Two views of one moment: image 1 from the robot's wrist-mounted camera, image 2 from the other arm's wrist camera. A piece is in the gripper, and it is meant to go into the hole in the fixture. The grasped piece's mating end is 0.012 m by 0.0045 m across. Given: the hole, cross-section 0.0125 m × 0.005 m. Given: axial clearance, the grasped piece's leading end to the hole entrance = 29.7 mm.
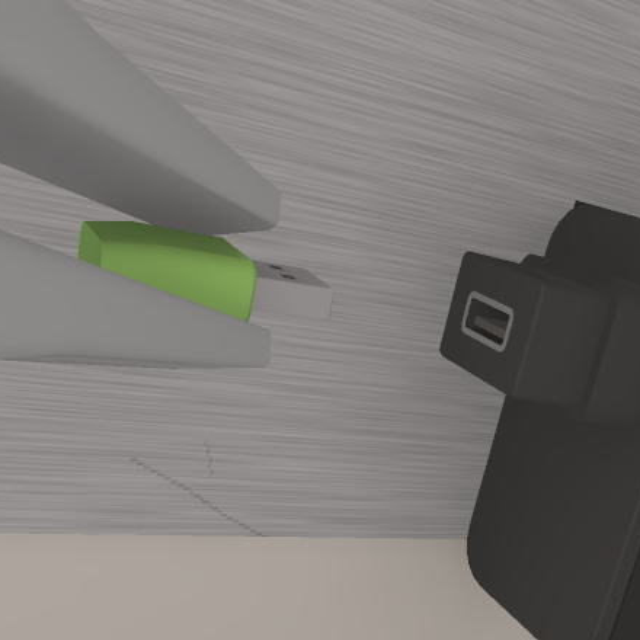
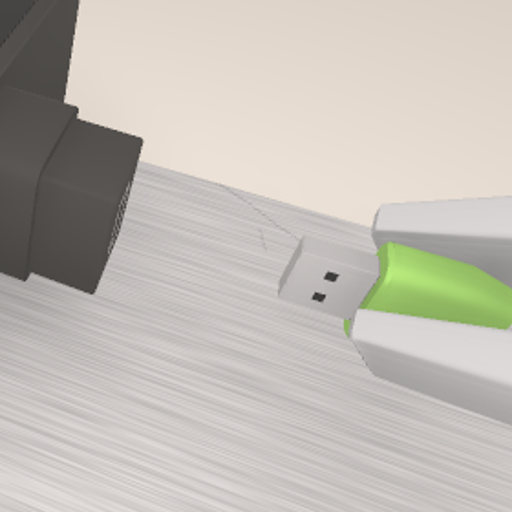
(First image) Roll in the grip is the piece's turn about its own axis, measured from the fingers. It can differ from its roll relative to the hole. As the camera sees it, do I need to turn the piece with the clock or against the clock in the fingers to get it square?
against

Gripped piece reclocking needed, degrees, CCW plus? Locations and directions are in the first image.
+25°

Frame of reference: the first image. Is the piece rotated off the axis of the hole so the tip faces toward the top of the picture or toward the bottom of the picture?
Up

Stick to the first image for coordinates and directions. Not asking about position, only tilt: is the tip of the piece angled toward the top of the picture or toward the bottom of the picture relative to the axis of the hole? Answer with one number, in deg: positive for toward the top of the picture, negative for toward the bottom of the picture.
2

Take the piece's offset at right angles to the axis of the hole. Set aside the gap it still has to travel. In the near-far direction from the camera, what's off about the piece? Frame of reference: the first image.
It's too near the camera.
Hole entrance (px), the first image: [486, 320]
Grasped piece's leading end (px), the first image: [317, 294]
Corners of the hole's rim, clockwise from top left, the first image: [472, 296], [510, 315], [502, 346], [464, 326]
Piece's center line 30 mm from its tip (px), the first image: [94, 259]
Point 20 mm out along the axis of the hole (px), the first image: [374, 299]
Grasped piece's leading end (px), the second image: [290, 266]
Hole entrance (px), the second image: [118, 218]
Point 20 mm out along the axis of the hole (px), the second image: [229, 255]
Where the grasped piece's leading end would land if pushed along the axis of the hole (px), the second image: [120, 210]
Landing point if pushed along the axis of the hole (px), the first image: [490, 327]

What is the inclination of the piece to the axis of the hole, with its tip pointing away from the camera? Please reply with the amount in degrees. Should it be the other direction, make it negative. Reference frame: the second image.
-1
